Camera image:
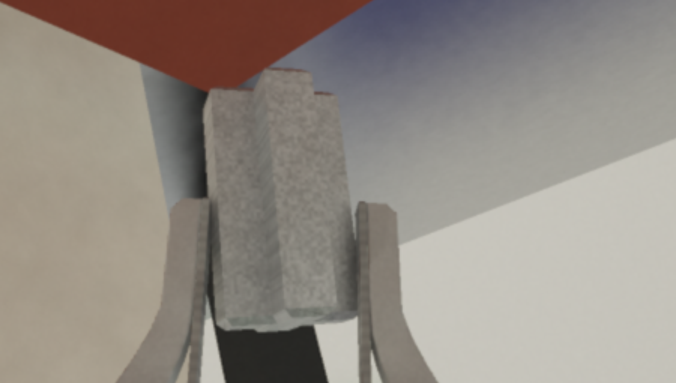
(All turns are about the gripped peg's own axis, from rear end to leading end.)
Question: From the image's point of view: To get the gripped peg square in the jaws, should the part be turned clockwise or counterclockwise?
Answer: counterclockwise
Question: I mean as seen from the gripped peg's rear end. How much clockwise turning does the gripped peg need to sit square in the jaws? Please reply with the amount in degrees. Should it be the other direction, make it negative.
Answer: -16
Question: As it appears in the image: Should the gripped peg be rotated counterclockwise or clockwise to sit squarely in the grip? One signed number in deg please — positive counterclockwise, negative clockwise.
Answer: 16
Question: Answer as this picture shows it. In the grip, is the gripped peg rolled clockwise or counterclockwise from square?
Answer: clockwise
